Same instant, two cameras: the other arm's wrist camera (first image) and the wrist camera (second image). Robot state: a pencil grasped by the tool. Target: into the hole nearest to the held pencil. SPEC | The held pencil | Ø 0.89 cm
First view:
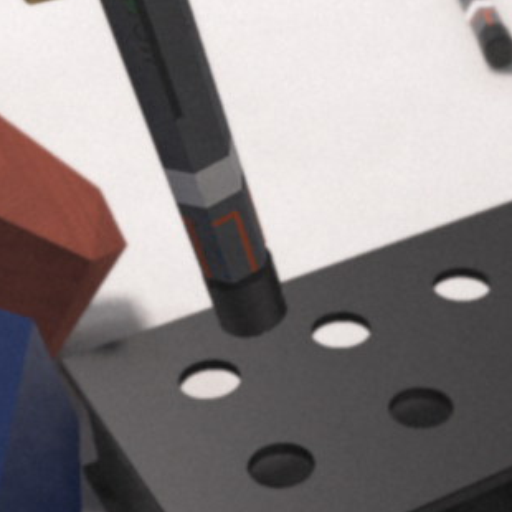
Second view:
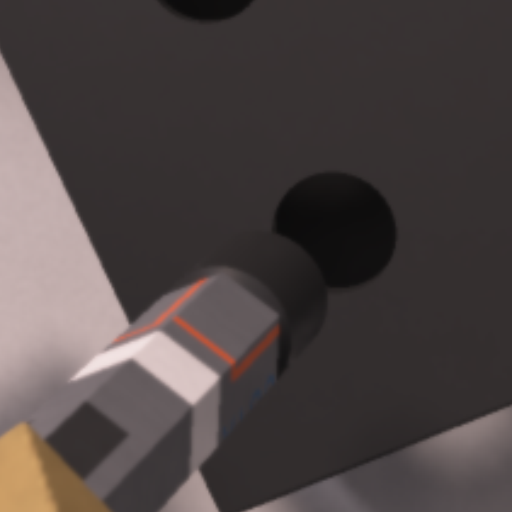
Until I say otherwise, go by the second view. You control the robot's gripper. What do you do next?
Tilt the pencil's back end 9.7° to the right and 7.3° toward the top of the picture, pivoting on its leading end. Shift the pencil 1.6 mm to the right. Then push it straight in.
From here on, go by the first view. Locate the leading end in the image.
(255, 317)
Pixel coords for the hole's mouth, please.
(281, 465)
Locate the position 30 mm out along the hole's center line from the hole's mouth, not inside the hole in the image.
(264, 284)
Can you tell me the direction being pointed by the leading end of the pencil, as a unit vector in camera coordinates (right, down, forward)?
[0.22, 0.68, 0.70]
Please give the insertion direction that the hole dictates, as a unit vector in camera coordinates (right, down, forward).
[0.06, 0.79, 0.61]
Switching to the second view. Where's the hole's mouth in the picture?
(333, 232)
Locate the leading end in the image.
(267, 289)
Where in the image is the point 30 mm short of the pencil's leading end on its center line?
(106, 451)
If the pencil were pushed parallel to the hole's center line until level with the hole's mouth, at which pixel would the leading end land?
(312, 225)
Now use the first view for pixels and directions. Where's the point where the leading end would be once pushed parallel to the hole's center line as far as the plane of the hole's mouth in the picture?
(269, 463)
